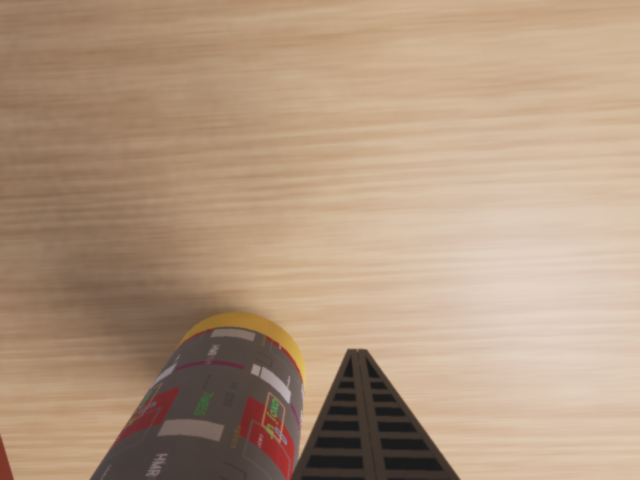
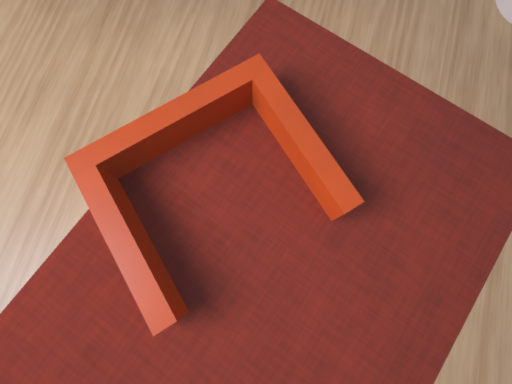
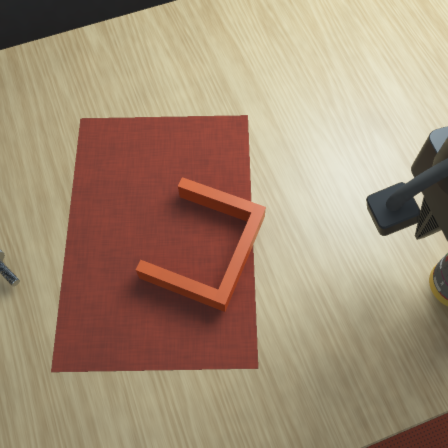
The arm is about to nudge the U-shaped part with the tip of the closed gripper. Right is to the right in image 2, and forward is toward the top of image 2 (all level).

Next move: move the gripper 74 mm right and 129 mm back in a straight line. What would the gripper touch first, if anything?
Nothing
